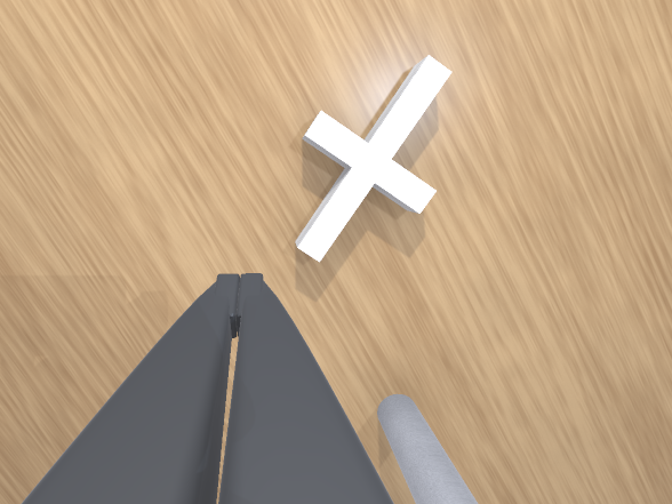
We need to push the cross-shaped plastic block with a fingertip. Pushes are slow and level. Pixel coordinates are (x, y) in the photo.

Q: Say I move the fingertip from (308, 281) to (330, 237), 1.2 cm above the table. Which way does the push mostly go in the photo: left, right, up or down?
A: up

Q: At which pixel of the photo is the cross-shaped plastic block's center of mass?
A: (367, 163)

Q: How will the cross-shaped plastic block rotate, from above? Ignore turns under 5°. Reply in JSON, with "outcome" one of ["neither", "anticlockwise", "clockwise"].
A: {"outcome": "neither"}
